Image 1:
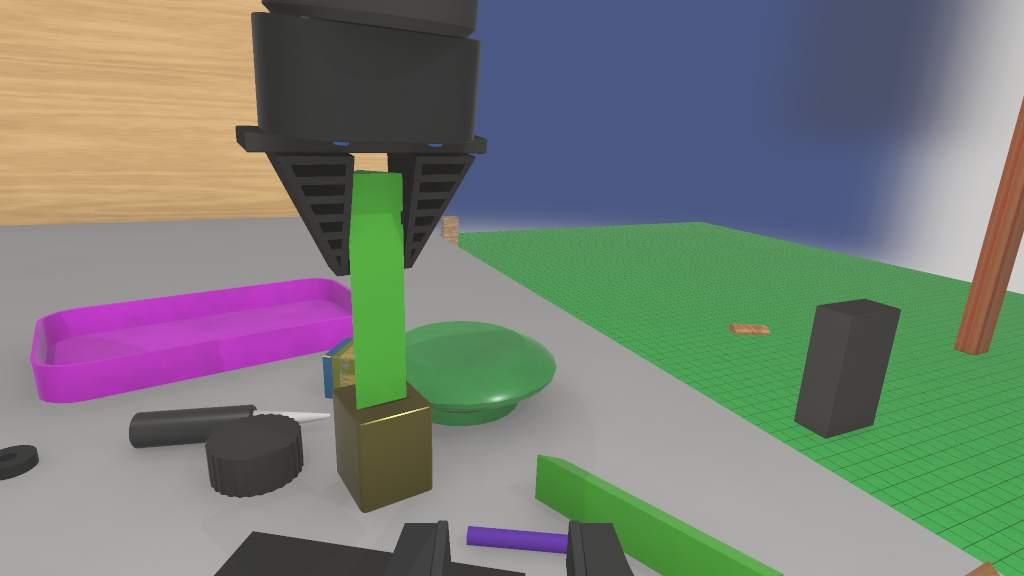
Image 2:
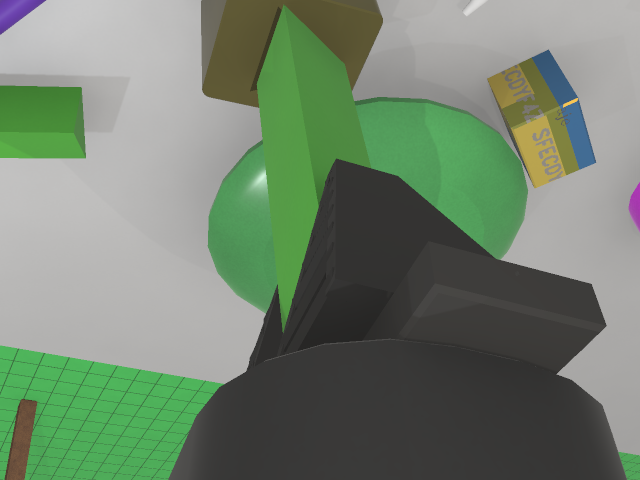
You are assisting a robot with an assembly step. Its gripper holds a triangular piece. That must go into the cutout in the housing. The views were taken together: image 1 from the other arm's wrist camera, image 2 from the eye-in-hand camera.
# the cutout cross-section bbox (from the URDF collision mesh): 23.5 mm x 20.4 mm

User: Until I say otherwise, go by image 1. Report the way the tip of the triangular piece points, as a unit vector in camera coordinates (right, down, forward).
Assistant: [-0.03, 0.96, 0.28]

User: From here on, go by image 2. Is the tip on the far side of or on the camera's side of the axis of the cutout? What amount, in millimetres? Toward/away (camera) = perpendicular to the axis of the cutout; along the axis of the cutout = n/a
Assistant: Camera's side, 1.4 mm

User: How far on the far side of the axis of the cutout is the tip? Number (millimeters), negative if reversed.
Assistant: -1.4

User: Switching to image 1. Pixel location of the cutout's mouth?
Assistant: [381, 397]

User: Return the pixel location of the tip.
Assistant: [376, 397]

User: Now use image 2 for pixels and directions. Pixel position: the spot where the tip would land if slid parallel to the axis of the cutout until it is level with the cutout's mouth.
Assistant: [295, 51]

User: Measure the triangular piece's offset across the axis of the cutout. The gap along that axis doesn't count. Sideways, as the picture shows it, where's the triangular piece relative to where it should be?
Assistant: Too far right

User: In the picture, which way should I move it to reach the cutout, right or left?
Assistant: left

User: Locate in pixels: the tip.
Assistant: [295, 52]

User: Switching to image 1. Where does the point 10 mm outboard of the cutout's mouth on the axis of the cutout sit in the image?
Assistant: [380, 375]

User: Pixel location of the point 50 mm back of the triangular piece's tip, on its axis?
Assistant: [372, 285]

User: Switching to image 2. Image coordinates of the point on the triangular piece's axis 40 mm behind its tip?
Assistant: [315, 164]

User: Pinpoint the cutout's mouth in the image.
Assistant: [290, 57]

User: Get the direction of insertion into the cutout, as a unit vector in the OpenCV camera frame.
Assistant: [-0.12, -0.73, 0.67]

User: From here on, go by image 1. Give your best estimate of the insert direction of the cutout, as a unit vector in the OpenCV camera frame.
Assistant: [-0.03, 0.96, 0.28]

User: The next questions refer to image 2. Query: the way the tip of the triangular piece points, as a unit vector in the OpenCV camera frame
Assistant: [-0.12, -0.73, 0.67]

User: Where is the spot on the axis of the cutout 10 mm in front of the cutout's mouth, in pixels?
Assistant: [294, 82]

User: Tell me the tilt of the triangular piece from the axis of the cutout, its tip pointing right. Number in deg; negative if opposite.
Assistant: 0

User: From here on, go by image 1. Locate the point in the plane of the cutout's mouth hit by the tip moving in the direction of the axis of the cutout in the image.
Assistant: [376, 397]

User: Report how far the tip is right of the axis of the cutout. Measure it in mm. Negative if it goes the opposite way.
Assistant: -1.9

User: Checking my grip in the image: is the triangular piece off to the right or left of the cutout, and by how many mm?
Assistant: Left, 1.9 mm

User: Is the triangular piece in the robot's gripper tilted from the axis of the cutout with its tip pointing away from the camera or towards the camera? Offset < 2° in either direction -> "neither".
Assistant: neither
